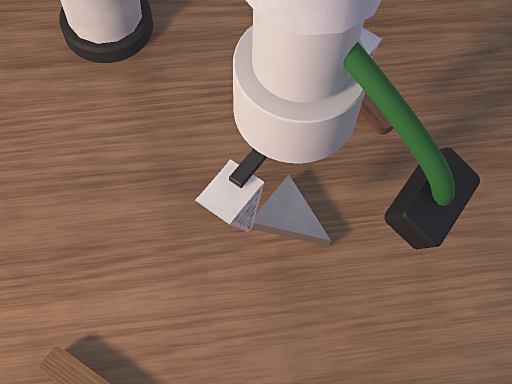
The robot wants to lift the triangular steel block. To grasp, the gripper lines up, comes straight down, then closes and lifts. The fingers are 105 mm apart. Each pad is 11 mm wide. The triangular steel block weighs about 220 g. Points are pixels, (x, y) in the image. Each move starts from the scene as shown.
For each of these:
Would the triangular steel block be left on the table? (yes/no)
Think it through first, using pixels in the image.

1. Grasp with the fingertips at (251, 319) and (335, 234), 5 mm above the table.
Way in: clear.
The fingers overlap it by 10 mm from their tips.
They only catch its edge, so the first finger pushes it aside.
Answer: yes

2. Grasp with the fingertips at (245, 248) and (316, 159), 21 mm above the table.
Way in: clear.
Between the pads: nothing. They close 6 mm short of it.
Answer: yes

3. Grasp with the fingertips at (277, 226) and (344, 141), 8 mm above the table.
Way in: a finger hits the triangular steel block at (270, 222).
Answer: yes

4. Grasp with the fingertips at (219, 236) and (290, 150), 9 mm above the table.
Way in: clear.
Between the pads: nothing. They close 8 mm to the side of it.
Answer: yes

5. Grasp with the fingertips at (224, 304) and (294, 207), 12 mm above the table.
Way in: a finger hits the triangular steel block at (302, 207).
Answer: yes
